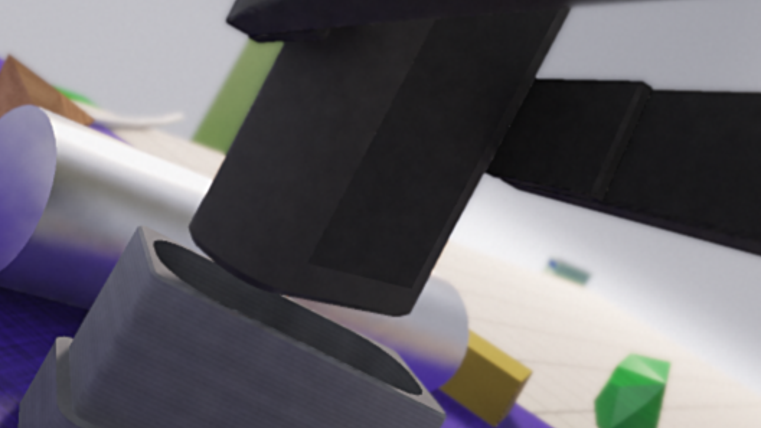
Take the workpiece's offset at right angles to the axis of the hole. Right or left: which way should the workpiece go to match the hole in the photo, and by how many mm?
Right, 0.9 mm
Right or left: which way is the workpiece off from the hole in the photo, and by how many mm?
Left, 0.9 mm
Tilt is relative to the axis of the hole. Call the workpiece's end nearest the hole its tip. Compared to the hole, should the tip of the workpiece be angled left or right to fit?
Left.
